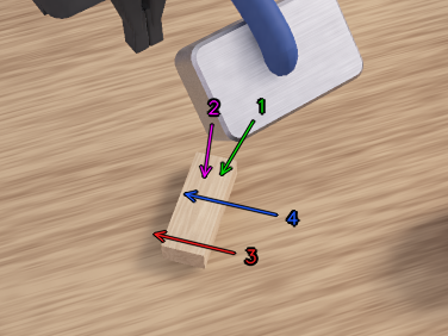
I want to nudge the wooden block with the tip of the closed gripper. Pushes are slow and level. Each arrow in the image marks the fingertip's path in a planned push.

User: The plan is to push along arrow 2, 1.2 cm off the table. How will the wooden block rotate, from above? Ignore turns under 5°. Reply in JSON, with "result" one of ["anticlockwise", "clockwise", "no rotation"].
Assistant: {"result": "no rotation"}
